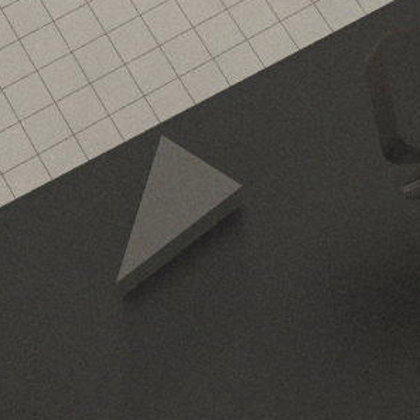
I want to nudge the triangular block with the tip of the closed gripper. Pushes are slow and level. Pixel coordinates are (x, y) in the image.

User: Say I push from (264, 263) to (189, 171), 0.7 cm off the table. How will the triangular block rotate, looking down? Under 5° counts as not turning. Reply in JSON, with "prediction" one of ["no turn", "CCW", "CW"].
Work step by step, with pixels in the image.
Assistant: In the image, it goes mostly up.
The center of mass is at (175, 209). Projected to the push's height, it's at (176, 214).
The push's line passes right of the center of mass.
Pushing up, right of the center of mass, turns it counterclockwise.
Answer: {"prediction": "CCW"}
